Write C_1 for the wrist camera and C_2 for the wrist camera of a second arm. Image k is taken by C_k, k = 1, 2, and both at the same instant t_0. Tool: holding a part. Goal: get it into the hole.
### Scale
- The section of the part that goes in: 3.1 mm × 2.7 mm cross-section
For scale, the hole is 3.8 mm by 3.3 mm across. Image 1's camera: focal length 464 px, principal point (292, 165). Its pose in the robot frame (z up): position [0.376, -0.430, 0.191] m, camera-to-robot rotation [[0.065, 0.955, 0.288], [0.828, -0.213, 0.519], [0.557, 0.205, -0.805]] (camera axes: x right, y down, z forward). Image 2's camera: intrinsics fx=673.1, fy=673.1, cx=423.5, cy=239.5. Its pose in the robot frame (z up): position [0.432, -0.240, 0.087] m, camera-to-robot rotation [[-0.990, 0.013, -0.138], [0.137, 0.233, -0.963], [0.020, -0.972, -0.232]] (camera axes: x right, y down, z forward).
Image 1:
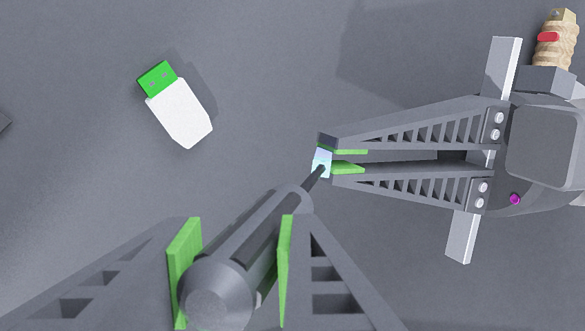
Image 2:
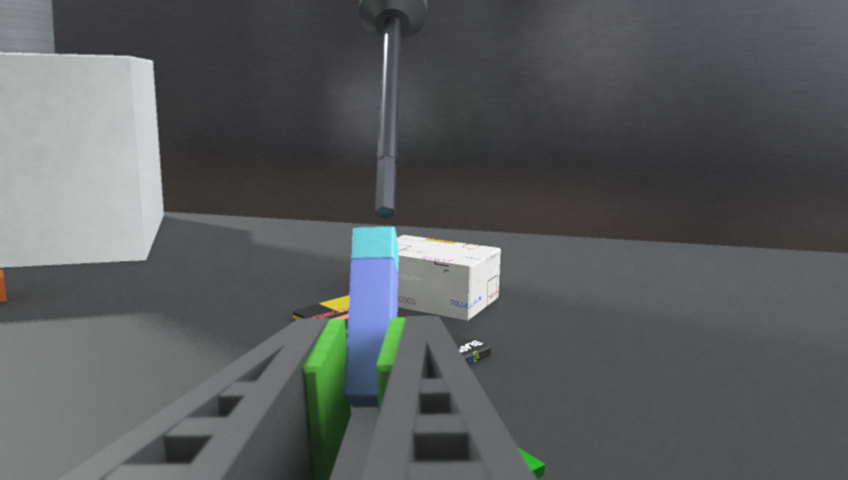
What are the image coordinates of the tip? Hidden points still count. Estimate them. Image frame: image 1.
(321, 167)
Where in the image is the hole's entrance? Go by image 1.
(321, 168)
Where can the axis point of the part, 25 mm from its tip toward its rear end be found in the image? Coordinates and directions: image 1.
(306, 186)
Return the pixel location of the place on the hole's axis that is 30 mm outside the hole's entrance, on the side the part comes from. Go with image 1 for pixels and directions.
(316, 192)
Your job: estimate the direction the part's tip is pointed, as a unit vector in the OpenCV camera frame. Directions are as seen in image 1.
[0.24, -0.21, 0.95]
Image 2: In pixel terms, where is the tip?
(385, 213)
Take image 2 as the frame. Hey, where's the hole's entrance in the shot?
(376, 237)
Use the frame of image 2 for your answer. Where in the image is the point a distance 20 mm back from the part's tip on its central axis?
(389, 115)
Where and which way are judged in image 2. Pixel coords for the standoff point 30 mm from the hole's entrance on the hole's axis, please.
(382, 75)
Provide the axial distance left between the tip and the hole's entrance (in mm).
3.8
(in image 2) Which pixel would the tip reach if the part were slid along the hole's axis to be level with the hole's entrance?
(384, 236)
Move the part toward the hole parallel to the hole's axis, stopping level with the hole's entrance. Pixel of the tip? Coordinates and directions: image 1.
(322, 165)
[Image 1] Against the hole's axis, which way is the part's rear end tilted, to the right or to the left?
left
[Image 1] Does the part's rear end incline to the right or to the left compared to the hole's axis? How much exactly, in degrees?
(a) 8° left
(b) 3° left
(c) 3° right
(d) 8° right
a
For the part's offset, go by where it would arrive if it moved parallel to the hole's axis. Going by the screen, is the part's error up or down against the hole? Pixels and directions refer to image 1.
The error is up on the screen.
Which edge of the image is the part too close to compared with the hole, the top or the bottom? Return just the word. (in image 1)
top
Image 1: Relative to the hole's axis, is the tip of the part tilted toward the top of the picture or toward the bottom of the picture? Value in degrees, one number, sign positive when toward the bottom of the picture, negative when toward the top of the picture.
0
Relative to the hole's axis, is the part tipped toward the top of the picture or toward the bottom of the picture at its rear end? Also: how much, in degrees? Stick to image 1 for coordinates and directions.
0°
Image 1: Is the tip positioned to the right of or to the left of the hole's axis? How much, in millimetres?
0.4 mm right
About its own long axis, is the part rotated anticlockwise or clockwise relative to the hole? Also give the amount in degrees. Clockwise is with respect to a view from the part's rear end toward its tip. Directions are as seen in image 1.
3° clockwise
